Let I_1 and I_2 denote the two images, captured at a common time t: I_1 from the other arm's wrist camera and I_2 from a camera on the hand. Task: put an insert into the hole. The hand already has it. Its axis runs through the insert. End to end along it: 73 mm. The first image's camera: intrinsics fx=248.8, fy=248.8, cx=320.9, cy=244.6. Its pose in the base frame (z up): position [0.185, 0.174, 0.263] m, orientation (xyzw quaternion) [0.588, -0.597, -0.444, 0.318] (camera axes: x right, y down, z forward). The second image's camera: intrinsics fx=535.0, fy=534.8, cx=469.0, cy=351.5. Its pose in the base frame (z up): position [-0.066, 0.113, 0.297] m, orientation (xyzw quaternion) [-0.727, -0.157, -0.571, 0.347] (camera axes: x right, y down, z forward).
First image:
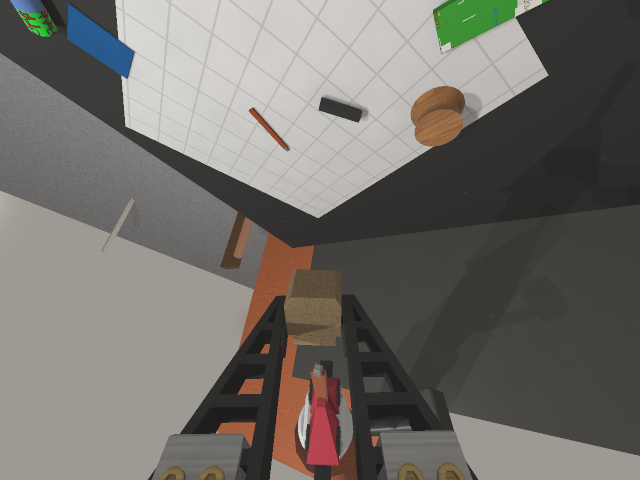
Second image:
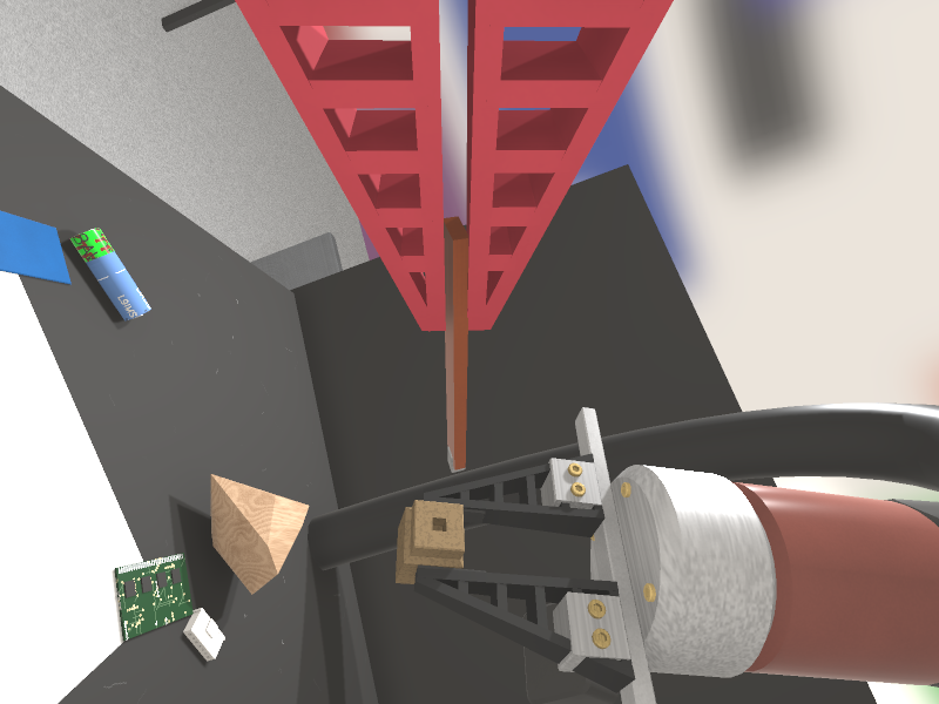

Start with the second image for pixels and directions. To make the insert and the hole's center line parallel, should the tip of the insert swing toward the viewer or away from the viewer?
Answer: Toward
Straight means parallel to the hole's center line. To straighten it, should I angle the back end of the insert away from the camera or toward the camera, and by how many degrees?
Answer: Away from the camera, 6 degrees
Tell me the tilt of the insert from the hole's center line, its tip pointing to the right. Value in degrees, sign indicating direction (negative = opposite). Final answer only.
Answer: 13
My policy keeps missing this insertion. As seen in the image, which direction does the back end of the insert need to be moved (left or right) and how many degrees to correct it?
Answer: Right, 13 degrees
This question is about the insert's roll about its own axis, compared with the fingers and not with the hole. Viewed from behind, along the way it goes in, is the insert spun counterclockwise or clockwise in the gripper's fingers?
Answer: counterclockwise
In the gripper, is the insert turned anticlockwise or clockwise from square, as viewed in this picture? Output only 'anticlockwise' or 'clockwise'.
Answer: anticlockwise
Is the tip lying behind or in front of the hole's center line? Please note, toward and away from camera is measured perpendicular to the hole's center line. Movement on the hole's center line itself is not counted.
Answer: In front
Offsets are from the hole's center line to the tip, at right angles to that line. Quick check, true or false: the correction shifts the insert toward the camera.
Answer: False
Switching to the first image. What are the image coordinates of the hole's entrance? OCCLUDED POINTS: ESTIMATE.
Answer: [316, 328]
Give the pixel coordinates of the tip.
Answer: [317, 367]
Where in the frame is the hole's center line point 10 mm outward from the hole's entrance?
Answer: [316, 344]
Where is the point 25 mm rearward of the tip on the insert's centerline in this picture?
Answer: [319, 382]
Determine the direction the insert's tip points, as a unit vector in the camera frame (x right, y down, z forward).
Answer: [-0.03, -0.68, -0.73]
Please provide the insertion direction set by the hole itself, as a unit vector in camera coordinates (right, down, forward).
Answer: [-0.01, -0.85, -0.53]
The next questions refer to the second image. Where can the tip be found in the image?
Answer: [456, 467]
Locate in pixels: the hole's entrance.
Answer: [439, 524]
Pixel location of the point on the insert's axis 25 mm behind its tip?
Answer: [456, 408]
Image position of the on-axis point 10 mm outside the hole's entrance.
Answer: [447, 507]
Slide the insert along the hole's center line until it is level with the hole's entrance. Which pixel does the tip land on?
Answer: [431, 523]
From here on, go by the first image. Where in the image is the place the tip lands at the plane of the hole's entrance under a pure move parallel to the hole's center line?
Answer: [316, 324]
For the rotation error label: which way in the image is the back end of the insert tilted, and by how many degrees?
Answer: Right, 2°
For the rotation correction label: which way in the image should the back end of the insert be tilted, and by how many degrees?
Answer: Left, 2°
